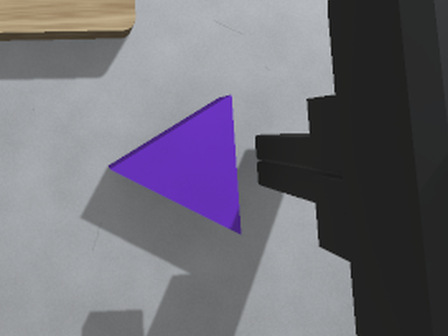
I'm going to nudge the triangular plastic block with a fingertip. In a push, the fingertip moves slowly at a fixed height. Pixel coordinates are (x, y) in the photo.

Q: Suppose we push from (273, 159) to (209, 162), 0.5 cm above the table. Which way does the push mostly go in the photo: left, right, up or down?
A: left

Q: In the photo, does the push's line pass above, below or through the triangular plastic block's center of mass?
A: Through it

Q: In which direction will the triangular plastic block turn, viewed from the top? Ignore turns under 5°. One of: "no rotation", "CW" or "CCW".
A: no rotation
